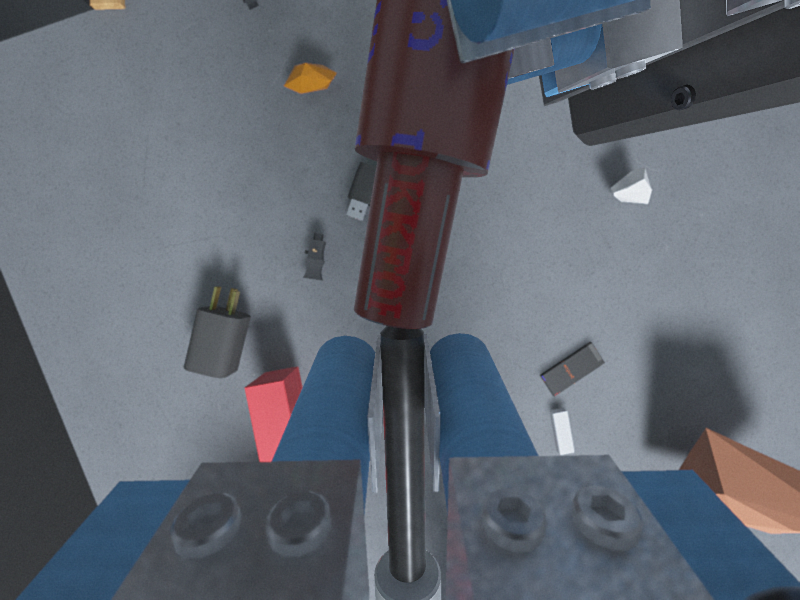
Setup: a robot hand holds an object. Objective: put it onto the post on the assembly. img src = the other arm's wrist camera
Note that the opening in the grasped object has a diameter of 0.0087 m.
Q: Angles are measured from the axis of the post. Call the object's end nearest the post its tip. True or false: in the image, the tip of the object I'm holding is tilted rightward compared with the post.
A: False

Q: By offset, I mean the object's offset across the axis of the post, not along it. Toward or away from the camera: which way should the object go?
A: Away from the camera

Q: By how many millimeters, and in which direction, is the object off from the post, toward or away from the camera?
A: 9.4 mm toward the camera

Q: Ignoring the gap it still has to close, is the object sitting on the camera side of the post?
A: Yes

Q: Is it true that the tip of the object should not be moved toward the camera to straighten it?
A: Yes

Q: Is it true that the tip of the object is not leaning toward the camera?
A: No

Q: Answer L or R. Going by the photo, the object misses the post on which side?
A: L

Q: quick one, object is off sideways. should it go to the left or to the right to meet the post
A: to the right
